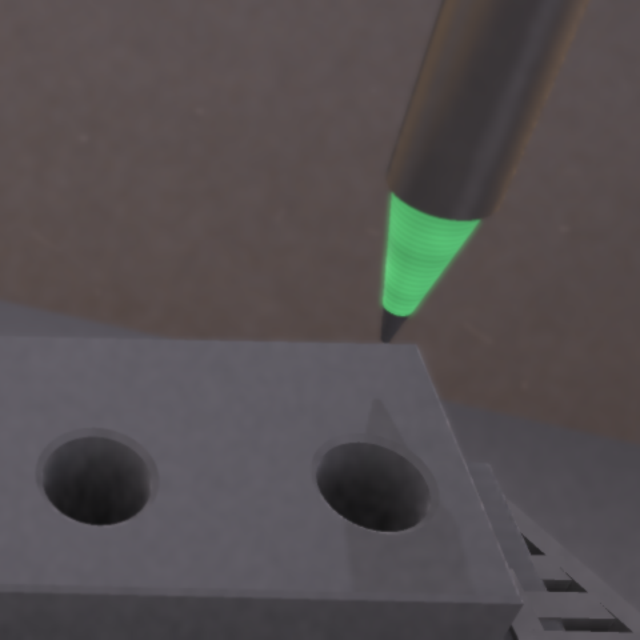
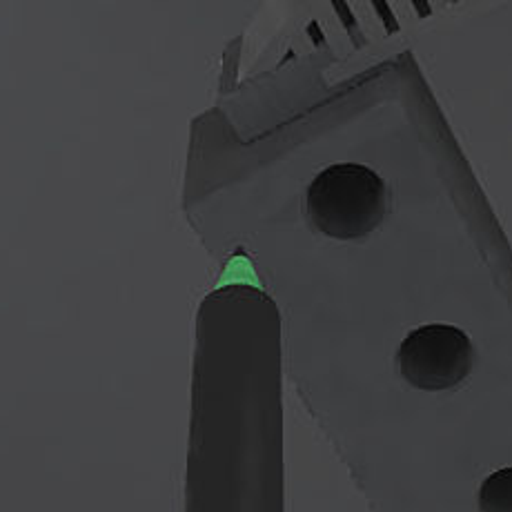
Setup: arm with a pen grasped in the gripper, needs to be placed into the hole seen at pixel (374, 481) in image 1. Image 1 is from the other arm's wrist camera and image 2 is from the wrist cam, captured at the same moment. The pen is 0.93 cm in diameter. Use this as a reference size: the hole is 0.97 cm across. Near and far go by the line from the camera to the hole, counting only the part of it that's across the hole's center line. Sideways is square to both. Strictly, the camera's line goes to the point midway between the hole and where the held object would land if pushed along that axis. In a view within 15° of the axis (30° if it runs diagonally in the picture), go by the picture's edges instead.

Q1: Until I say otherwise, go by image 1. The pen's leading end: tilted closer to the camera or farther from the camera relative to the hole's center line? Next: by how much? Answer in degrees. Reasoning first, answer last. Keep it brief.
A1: If it were straight, the pen would be seen about 49° from end-on
It's seen about 48° from end-on
Its tail end leans 49 - 48 = 1° closer to the camera, so its leading end points farther from the camera
Answer: 1 degree farther

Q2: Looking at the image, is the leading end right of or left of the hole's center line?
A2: Left

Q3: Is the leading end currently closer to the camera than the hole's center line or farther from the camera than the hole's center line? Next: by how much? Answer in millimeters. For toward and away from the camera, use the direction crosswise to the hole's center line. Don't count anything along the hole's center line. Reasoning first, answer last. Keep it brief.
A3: Image 1: leading end at (385, 339), hole at (374, 481)
Image 2: leading end at (239, 249), hole at (346, 203)
Let g be the gap along the axis, d the offset away from image 1's camera, and s the offset to the right in image 1
s ≈ -3.2 mm
In image 1 it looks 12.7 mm out along the axis: 0.67 g + 0.74 d + 0.02 s = 12.7
In image 2 it looks -13.0 mm across the axis (right is positive): -1.0 d + 0.06 s = -13.0
Solving: g = 4.9 mm, d = 12.8 mm
Answer: 12.8 mm farther

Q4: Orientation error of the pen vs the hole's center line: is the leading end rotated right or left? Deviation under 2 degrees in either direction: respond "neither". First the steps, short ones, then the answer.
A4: Leading end at (385, 339)
30 mm back along its center line: (490, 60)
If it were straight, that would be at (483, 55)
The difference has a component of 8.6 px right
At about 14.33 px/mm, that's 8.6 / 14.33 = 0.6 mm
Its tail end leans asin(0.6 / 30) = 1° that way, so its leading end points left
Answer: neither
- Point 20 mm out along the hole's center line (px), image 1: (437, 314)
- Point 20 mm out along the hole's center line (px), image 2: (351, 282)
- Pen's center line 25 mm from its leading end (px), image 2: (237, 352)
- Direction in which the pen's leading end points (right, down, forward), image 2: [0.03, -0.62, 0.78]
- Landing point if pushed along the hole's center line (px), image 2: (240, 231)
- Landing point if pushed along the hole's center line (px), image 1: (372, 375)

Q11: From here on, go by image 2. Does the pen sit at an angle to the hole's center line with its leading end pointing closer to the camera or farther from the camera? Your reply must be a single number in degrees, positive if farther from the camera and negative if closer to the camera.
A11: 1

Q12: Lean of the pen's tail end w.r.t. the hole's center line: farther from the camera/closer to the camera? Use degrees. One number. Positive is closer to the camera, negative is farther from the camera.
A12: 1
